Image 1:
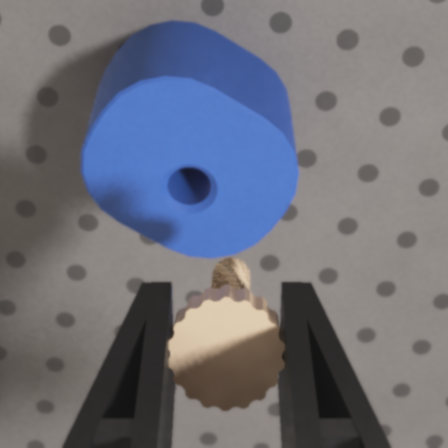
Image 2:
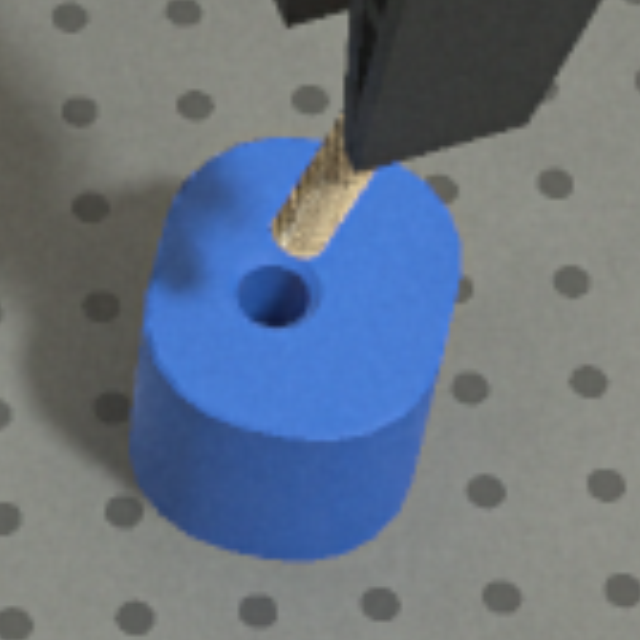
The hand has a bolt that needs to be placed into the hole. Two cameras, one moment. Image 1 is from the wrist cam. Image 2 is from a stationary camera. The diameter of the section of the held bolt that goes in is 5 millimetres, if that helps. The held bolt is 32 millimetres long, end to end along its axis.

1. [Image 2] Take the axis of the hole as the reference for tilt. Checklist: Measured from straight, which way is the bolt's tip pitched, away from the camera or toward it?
The tip is pitched 11° toward the camera.

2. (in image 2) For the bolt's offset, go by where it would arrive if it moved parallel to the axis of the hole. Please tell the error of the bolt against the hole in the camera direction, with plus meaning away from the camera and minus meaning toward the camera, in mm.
-6.5 mm

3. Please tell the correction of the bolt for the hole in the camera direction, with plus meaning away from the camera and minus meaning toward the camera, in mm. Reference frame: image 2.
+6.5 mm

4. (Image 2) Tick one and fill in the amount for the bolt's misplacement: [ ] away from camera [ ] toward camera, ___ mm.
Toward camera, 6.5 mm

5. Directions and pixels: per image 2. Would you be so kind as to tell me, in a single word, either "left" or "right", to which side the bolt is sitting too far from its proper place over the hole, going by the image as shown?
right

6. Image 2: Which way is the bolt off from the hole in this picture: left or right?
right

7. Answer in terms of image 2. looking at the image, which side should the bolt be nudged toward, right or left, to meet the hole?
left

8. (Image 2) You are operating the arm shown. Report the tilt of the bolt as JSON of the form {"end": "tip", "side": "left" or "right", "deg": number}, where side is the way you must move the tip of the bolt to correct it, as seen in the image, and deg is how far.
{"end": "tip", "side": "right", "deg": 17}

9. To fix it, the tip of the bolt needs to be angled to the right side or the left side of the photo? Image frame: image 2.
It needs to be angled to the right side.
